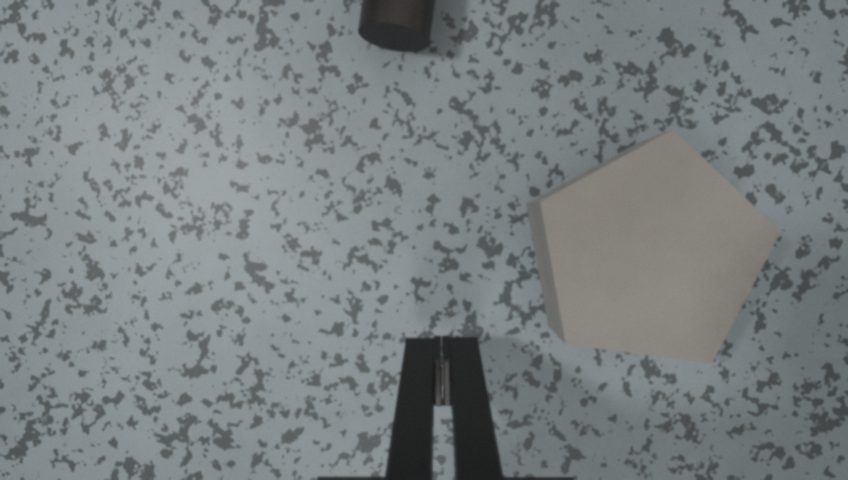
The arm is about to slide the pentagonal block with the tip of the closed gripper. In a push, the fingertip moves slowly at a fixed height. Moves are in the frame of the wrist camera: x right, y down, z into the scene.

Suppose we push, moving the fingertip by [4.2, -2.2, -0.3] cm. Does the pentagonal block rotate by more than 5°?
No

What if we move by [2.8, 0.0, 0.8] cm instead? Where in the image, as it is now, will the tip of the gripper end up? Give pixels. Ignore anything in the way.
[530, 349]

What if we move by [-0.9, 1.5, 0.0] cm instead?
[409, 406]

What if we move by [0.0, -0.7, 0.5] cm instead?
[441, 328]

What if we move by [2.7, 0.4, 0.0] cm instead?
[534, 368]
